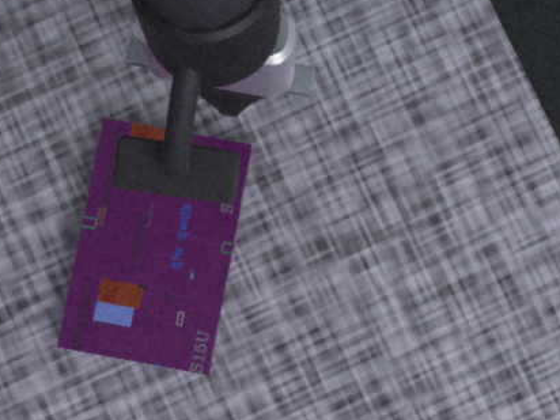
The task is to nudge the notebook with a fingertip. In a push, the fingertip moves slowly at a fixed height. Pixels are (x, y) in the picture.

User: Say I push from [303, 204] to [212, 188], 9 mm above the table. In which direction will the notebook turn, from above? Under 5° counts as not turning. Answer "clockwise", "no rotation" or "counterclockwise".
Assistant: counterclockwise
